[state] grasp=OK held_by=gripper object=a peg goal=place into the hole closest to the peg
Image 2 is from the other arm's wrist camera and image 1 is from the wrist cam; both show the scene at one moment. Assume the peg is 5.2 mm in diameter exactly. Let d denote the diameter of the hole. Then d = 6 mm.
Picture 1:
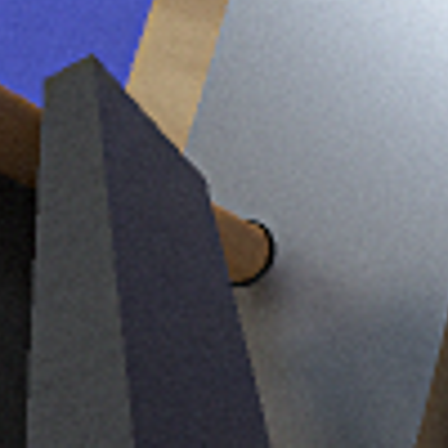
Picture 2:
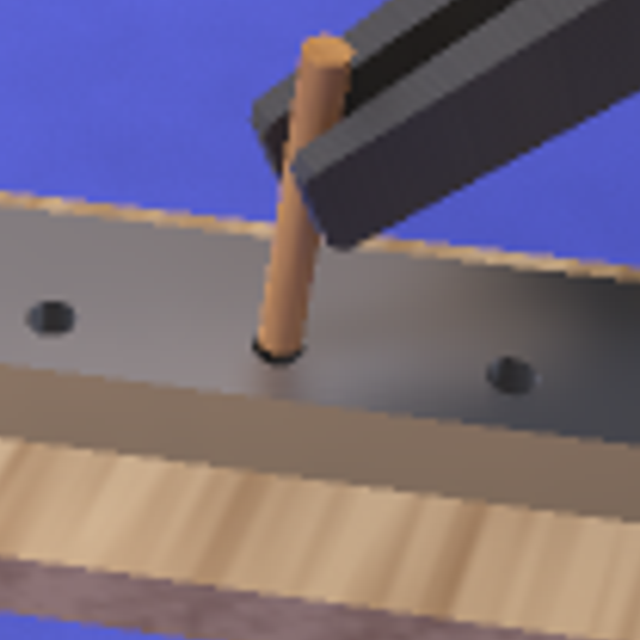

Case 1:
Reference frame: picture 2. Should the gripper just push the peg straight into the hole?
No. Tilt the peg's rear end 2° to the left, pivoting on its tip. Then guide it straight in.
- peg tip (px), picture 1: (239, 252)
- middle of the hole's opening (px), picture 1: (241, 253)
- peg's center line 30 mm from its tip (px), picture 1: (37, 149)
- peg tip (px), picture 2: (280, 338)
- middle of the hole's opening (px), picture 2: (278, 347)
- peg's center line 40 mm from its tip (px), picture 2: (324, 66)
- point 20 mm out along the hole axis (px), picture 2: (292, 221)
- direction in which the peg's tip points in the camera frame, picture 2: [-0.05, 0.71, 0.70]
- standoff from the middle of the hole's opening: 1.1 mm
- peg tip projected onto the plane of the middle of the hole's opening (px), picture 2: (279, 344)
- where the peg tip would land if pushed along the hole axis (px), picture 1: (245, 255)
